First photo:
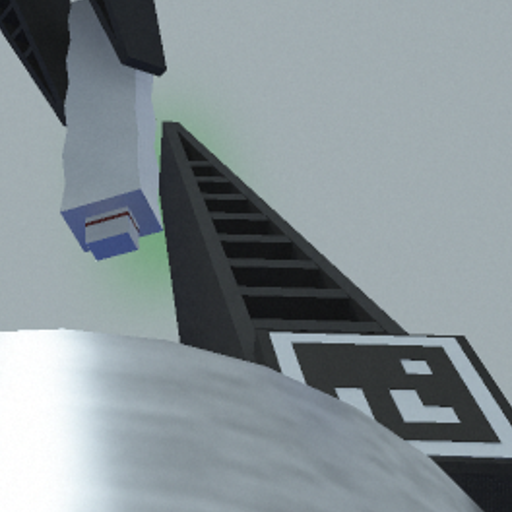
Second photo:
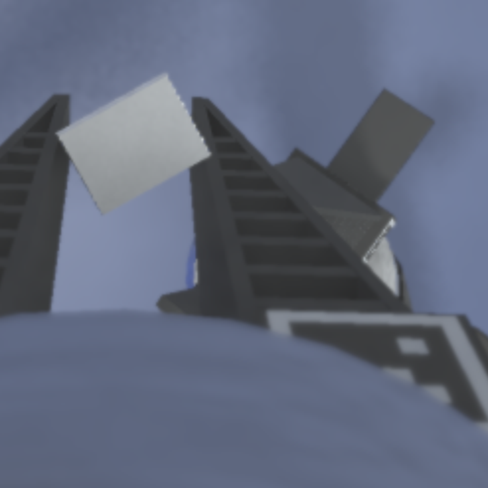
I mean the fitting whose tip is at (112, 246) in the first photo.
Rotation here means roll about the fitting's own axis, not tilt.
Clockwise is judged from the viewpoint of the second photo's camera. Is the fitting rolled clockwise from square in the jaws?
No

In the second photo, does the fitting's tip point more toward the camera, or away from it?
Away
